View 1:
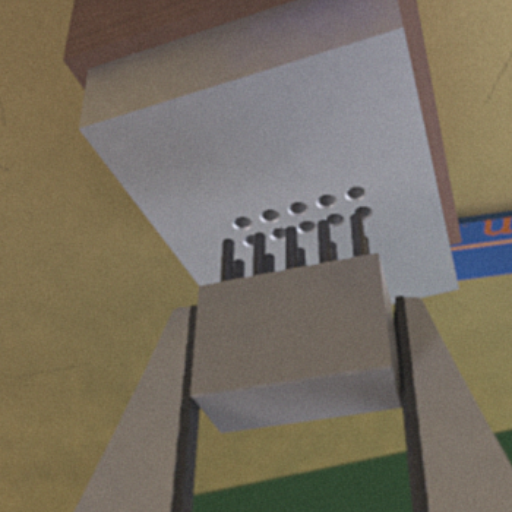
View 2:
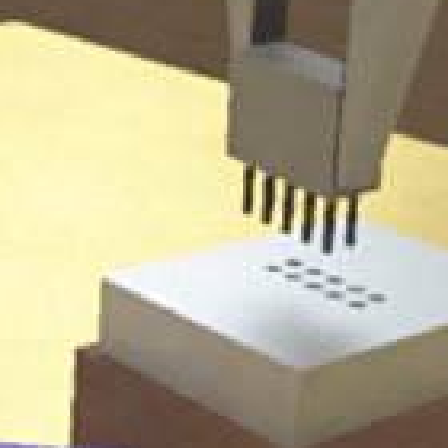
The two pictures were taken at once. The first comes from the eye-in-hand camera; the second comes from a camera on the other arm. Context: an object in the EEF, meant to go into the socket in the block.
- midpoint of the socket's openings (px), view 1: (302, 218)
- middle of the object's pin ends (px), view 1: (295, 241)
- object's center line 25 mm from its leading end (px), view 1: (298, 378)
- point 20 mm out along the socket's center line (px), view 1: (310, 314)
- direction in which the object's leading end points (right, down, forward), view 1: [-0.02, -0.82, 0.57]
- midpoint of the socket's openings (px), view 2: (324, 283)
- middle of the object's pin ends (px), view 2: (297, 229)
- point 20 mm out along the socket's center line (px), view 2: (335, 172)
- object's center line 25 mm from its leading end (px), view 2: (307, 86)
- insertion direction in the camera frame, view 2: [-0.09, 0.95, 0.29]
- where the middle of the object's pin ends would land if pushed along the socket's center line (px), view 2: (292, 290)
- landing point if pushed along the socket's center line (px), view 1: (291, 189)
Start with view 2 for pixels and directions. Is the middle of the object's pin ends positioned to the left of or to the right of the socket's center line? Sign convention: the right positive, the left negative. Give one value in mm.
-5.4
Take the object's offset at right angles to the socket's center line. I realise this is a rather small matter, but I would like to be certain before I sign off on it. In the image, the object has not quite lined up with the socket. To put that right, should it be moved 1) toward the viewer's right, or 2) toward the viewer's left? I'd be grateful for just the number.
1
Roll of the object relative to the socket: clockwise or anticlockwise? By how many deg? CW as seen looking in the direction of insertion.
clockwise, 3.1 degrees
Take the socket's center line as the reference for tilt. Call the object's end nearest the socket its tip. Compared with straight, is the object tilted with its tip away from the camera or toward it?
It's tilted with its tip away from the camera.
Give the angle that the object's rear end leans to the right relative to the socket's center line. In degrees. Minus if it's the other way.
-1.2
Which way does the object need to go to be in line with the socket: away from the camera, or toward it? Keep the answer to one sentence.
It needs to go away from the camera.
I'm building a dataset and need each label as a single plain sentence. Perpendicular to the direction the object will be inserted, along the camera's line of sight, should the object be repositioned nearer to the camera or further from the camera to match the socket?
It should be repositioned further from the camera.
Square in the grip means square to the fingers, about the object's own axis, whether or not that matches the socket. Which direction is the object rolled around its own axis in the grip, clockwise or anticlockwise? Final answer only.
anticlockwise
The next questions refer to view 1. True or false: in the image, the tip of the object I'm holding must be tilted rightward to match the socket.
False
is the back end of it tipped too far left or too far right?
left
